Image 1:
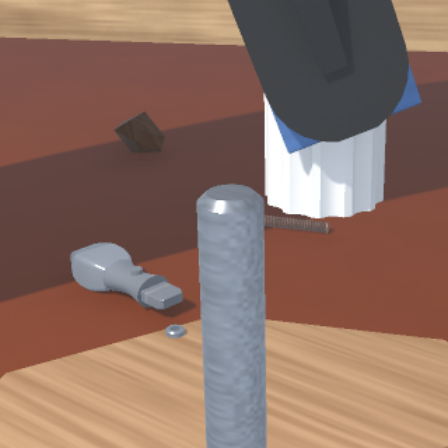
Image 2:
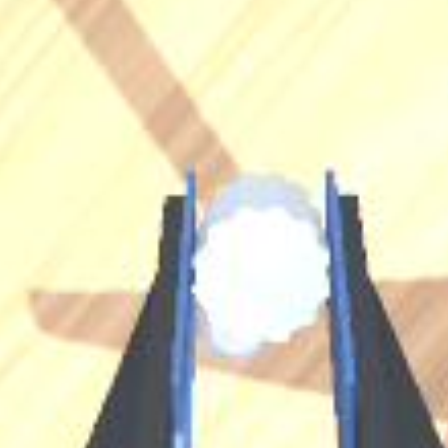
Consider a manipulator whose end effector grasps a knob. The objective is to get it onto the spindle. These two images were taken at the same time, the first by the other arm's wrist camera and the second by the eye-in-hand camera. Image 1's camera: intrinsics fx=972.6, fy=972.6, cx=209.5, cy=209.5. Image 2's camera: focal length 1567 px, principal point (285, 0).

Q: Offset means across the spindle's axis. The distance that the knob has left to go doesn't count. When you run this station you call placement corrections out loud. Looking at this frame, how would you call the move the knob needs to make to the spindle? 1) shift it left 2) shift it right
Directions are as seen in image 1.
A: 1

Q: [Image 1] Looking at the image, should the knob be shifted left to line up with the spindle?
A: Yes

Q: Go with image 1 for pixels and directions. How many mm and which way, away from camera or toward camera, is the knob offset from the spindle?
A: 2.2 mm toward the camera.
